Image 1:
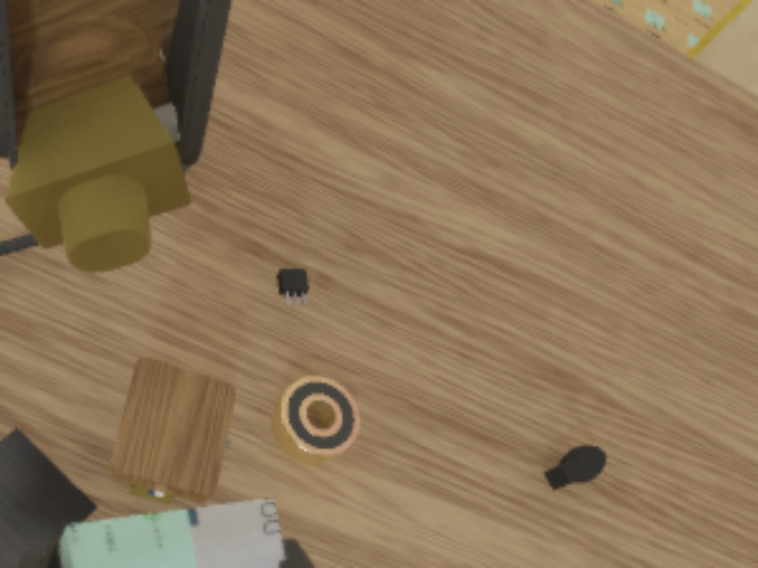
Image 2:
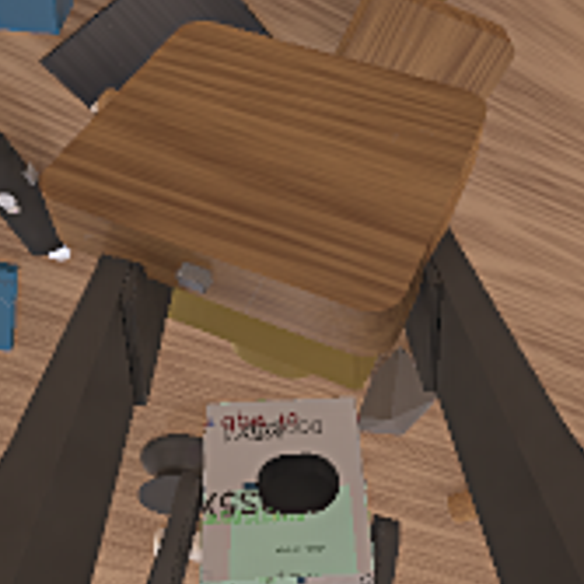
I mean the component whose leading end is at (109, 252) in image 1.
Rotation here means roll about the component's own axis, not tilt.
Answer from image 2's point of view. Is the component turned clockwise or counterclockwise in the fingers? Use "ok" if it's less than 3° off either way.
Clockwise
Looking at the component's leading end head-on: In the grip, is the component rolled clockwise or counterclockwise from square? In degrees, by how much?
27° counterclockwise
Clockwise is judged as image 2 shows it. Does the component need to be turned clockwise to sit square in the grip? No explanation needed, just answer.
No
